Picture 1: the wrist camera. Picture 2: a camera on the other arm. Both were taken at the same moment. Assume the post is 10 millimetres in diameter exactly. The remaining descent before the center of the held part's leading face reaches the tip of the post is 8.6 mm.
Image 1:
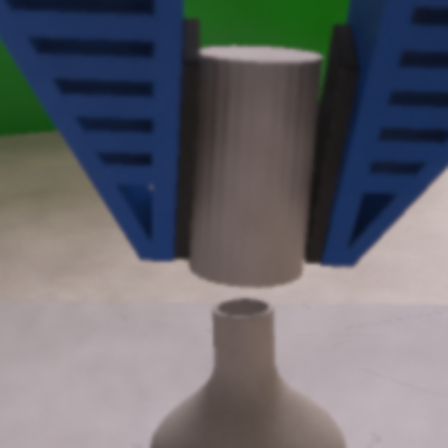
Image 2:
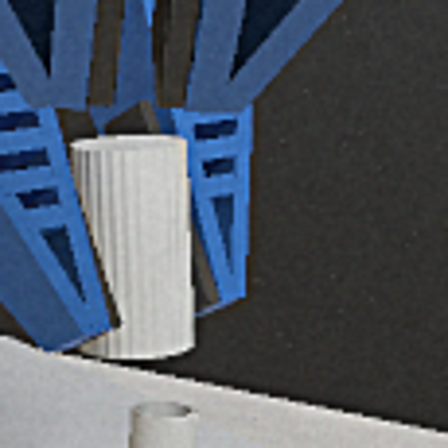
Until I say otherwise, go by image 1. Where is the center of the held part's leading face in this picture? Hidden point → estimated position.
(245, 268)

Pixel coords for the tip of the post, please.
(243, 307)

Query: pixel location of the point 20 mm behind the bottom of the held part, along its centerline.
(254, 134)

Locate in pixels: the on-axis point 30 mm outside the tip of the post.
(237, 116)

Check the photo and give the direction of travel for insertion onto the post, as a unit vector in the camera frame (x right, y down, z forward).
[0.05, 0.92, 0.39]

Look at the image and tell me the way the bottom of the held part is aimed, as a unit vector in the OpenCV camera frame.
[-0.04, 0.91, 0.40]

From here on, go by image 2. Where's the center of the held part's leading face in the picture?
(136, 345)

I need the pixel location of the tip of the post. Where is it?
(164, 409)

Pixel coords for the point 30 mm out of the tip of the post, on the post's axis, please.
(172, 210)

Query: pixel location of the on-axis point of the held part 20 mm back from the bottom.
(131, 215)

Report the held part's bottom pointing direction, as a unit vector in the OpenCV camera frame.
[0.05, 0.98, 0.20]

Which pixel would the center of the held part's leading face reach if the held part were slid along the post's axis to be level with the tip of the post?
(134, 400)

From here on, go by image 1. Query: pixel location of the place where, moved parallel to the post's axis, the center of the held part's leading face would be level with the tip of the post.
(246, 321)

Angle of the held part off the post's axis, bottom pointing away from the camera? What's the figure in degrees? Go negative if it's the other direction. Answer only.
1

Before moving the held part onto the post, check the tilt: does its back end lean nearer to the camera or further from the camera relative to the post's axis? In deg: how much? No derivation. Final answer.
1 deg nearer

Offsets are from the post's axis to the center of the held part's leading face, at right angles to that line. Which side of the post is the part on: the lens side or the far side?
the lens side

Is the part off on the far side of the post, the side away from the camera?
No

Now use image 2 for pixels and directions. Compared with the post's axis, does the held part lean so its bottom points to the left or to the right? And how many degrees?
4 deg right
